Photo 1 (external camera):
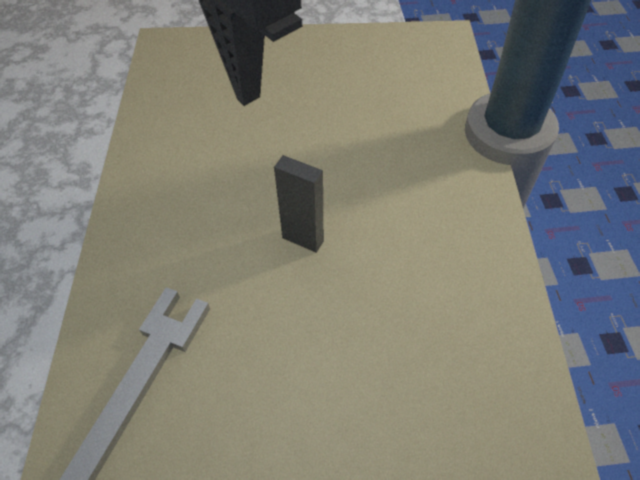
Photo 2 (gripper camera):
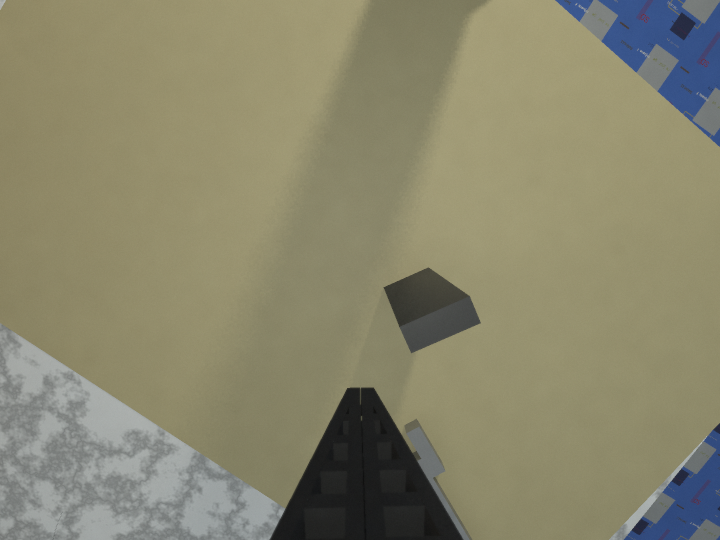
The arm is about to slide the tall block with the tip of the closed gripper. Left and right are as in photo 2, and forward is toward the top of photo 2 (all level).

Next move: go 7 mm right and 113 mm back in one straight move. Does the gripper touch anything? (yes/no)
no
